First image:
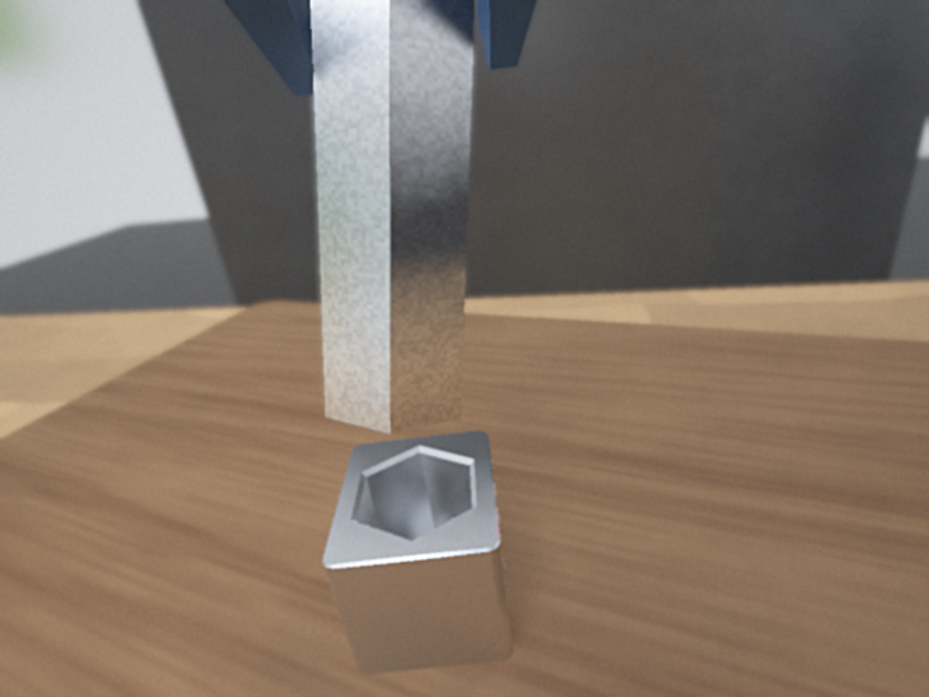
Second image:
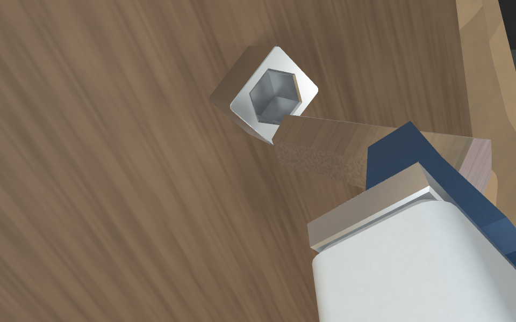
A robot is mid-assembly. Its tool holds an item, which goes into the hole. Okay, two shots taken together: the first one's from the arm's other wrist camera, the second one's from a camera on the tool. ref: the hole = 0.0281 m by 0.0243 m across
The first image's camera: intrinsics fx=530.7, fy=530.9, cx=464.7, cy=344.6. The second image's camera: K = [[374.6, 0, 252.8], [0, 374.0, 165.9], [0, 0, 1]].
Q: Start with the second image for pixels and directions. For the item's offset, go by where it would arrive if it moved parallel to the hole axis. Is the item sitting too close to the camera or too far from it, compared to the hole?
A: Too close
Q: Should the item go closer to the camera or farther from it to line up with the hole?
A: Farther
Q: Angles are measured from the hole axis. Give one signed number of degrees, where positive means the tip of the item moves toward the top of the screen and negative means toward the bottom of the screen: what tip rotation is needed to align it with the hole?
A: 7
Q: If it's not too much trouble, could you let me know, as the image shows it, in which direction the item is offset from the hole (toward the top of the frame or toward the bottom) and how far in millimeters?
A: Toward the bottom of the frame, 15.7 mm
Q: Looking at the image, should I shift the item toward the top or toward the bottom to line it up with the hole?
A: Shift it toward the top of the image.
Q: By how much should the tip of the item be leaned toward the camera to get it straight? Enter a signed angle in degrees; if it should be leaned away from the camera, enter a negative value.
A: -13°
